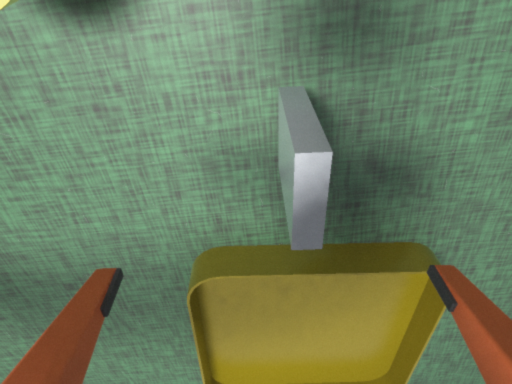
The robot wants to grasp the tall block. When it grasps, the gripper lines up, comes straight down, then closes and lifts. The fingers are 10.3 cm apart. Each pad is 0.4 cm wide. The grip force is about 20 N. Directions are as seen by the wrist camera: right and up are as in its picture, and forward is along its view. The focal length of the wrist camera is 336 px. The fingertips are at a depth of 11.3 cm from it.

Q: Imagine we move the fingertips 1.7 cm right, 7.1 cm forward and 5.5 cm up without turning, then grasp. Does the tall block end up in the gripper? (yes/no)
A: yes

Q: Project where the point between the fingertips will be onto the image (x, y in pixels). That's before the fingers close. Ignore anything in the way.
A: (299, 140)

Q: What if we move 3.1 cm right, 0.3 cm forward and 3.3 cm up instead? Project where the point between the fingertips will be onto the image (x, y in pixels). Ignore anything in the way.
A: (366, 171)

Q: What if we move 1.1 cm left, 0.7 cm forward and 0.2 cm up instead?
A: (244, 260)

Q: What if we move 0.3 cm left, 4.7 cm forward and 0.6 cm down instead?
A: (264, 260)
